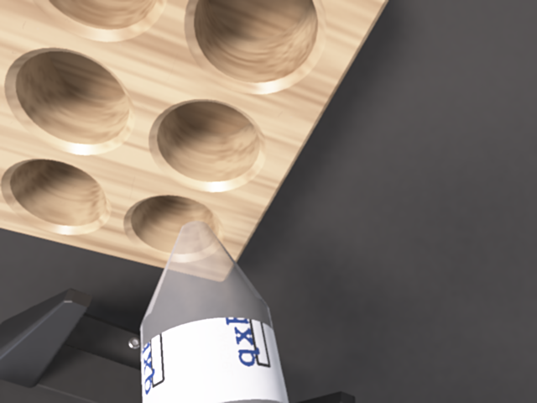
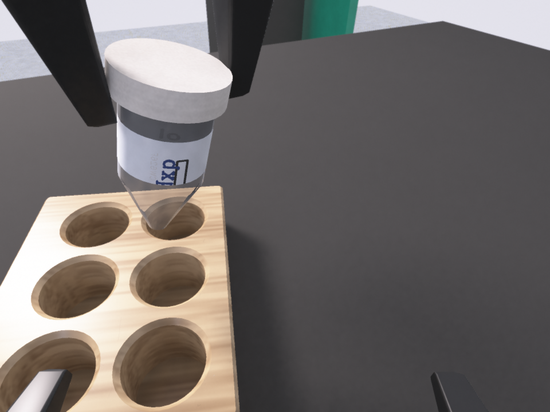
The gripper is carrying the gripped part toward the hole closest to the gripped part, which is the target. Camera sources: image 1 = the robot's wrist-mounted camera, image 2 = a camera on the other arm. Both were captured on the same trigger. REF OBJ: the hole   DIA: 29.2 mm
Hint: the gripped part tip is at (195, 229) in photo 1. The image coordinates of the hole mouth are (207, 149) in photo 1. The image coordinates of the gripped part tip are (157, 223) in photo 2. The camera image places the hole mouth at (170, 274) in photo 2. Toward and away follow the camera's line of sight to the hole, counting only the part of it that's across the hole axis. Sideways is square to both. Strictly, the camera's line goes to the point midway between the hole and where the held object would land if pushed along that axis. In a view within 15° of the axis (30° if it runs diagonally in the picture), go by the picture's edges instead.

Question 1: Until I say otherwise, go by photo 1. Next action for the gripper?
Tilt the gripped part's rear end 13° left and 5° towards the camera, pivoting on its leading end. Then push it straight in.
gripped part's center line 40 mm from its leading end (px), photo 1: (215, 398)
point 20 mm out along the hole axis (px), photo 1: (199, 199)
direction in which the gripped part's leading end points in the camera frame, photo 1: [-0.19, -0.78, 0.60]
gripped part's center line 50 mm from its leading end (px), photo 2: (168, 100)
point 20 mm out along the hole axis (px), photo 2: (162, 242)
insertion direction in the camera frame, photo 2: [-0.03, 0.77, 0.64]
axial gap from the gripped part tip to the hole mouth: 30 mm
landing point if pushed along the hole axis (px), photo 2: (170, 275)
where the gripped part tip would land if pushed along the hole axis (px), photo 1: (207, 149)
